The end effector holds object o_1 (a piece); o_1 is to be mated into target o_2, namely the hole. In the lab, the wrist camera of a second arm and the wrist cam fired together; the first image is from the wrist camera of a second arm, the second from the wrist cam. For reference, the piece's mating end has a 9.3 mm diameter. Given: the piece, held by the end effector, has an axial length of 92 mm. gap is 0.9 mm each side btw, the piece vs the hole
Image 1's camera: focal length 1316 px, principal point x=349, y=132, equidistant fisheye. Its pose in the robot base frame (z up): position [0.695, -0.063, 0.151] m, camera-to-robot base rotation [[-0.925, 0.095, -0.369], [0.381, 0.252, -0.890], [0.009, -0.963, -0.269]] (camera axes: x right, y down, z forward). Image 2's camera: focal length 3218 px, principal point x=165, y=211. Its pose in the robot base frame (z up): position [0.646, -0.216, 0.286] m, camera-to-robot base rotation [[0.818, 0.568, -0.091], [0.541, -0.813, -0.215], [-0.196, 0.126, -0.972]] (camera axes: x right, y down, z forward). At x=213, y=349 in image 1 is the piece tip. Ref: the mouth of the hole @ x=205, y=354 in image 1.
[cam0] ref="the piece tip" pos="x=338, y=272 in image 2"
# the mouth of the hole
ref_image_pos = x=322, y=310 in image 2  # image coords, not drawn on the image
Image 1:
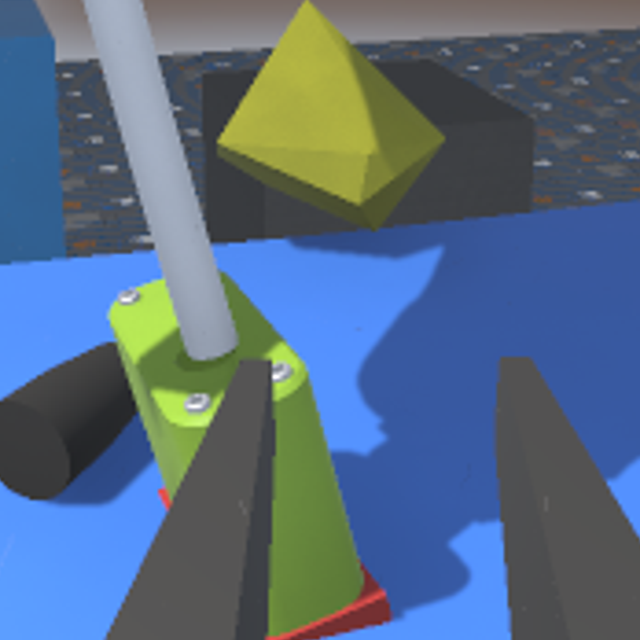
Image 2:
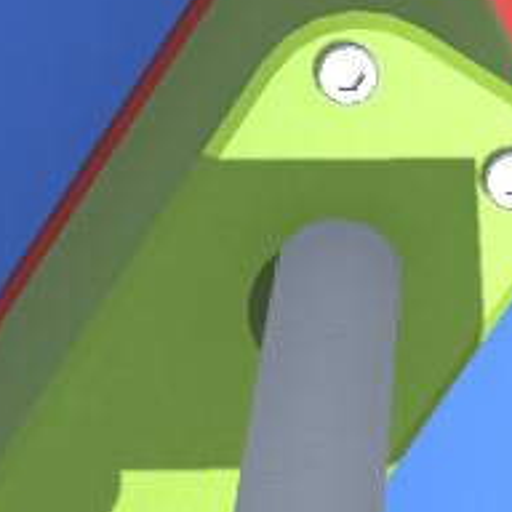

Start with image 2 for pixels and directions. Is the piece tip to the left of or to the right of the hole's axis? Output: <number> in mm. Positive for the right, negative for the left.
+1.7
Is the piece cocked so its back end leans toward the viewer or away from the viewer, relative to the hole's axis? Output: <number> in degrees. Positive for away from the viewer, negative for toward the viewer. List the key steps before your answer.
Tip at x=338, y=272
30 mm back along its center line: x=316, y=447
If it were straight, that would be at x=361, y=398
The difference has a component of 42.4 px away from the viewer
At about 14.63 px/mm, that's 42.4 / 14.63 = 2.9 mm
Its back end leans asin(2.9 / 30) = 6° that way, so its tip points toward the viewer
So: +6
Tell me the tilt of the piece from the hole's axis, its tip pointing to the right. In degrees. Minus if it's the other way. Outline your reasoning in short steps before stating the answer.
Tip at x=338, y=272
30 mm back along its center line: x=316, y=447
If it were straight, that would be at x=361, y=398
The difference has a component of 53.0 px to the left
At about 15.43 px/mm, that's 53.0 / 15.43 = 3.4 mm
Its back end leans asin(3.4 / 30) = 7° that way, so its tip points to the right
So: +7
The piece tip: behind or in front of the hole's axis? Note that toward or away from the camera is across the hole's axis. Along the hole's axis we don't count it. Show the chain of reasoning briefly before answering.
Image 2: tip at x=338, y=272, hole at x=322, y=310
Image 1: tip at x=213, y=349, hole at x=205, y=354
Let g be the gap along the axis, d the offset away from image 2's camera, and s the offset to the right in image 2
s ≈ 1.7 mm
In image 2 it looks -2.6 mm out along the axis: 0.29 g + 0.96 d - 0.01 s = -2.6
In image 1 it looks 0.4 mm out along the axis: 0.88 g + 0.29 d - 0.37 s = 0.4
Solving: g = 2.3 mm, d = -3.4 mm
So: In front
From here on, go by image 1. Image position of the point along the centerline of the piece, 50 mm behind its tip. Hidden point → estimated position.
x=133, y=75
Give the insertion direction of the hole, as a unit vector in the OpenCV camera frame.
[0.21, 0.91, 0.35]
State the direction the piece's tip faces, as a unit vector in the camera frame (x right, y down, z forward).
[0.24, 0.95, 0.21]
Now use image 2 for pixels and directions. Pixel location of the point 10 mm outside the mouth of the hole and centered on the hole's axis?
x=328, y=349
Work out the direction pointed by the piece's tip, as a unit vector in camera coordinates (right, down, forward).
[0.10, -0.36, 0.93]
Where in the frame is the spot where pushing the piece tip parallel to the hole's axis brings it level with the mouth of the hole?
x=336, y=263
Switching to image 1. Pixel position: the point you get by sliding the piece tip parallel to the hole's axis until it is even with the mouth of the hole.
x=216, y=360
